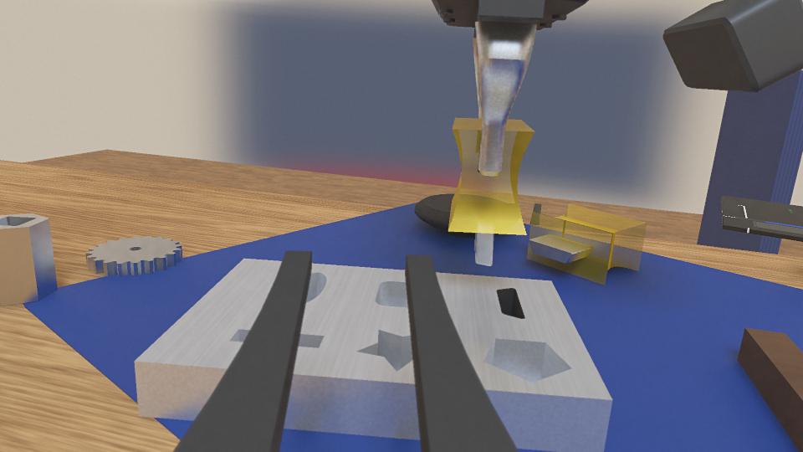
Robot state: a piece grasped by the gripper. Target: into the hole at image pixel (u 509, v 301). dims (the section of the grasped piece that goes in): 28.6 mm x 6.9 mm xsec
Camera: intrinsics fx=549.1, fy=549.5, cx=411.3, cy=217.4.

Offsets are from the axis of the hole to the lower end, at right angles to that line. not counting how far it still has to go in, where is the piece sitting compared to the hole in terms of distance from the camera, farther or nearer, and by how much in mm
farther, 18.6 mm
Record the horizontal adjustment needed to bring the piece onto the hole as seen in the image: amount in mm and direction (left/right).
12.8 mm right
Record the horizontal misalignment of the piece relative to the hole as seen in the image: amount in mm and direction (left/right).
12.8 mm left
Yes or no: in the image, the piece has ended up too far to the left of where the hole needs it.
Yes
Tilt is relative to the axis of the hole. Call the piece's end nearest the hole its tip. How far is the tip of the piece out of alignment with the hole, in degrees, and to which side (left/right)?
2 degrees, right
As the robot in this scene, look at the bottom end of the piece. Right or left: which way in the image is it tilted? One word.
right
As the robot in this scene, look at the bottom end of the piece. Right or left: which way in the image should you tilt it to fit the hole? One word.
left
